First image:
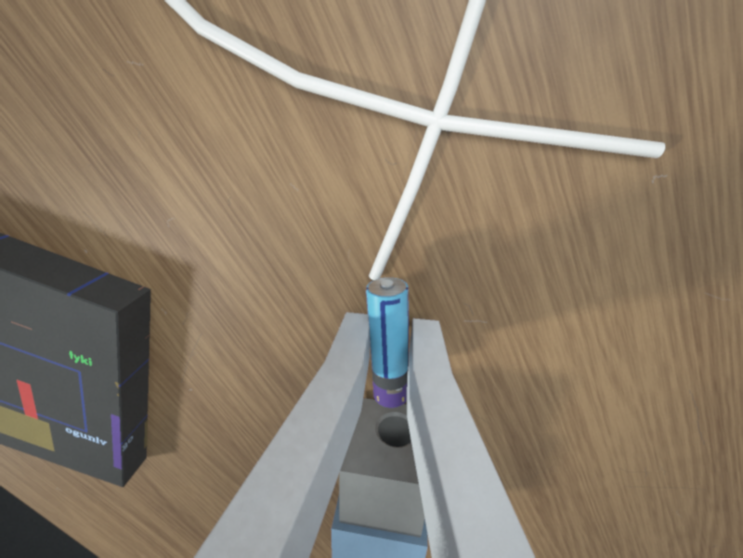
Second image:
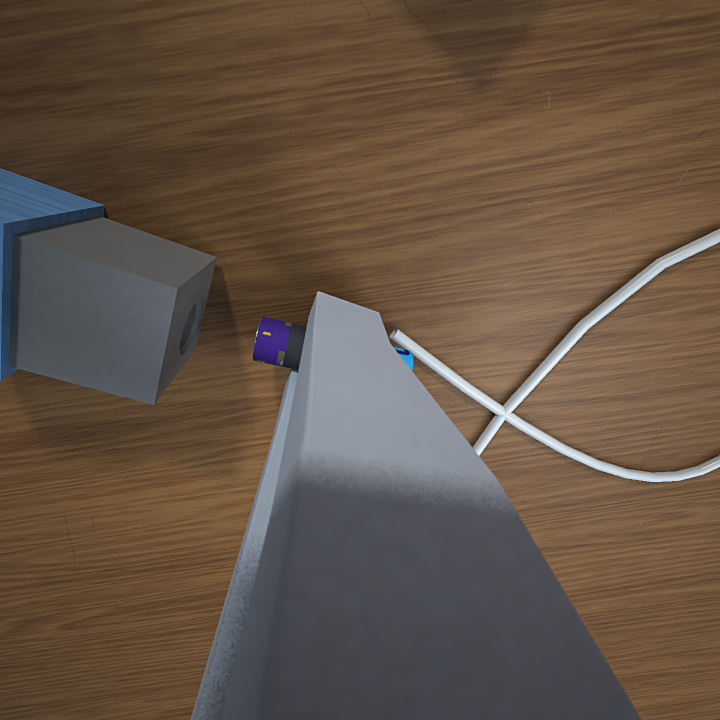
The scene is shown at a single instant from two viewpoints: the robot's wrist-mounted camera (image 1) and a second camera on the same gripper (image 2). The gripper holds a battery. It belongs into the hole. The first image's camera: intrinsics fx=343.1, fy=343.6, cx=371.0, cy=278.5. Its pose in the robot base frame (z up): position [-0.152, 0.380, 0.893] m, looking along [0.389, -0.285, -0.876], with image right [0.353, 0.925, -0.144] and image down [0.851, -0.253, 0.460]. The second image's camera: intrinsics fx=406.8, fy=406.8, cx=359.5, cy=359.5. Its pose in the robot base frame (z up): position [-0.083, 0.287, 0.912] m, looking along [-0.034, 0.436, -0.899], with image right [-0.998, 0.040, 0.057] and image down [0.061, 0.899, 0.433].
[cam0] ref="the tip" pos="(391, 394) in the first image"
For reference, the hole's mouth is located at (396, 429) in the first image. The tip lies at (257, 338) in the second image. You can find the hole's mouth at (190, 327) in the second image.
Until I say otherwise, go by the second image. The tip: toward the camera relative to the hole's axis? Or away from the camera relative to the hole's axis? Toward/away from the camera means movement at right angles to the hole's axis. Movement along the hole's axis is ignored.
Toward
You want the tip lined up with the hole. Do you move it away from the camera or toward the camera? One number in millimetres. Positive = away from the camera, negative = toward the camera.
2
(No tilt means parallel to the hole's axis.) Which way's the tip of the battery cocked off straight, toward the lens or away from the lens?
Away
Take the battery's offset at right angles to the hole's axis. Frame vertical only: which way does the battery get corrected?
Toward the bottom
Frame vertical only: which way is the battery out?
Toward the top
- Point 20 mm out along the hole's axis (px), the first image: (399, 395)
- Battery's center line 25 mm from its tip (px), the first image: (389, 345)
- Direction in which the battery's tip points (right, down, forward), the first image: [0.06, 0.89, 0.46]
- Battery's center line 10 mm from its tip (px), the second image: (288, 345)
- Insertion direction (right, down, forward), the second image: [-0.93, -0.30, -0.20]
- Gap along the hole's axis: 20 mm
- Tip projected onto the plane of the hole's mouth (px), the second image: (192, 317)
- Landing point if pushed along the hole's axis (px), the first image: (388, 428)
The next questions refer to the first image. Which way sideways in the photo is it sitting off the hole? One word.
left
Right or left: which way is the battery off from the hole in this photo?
It's off to the left.
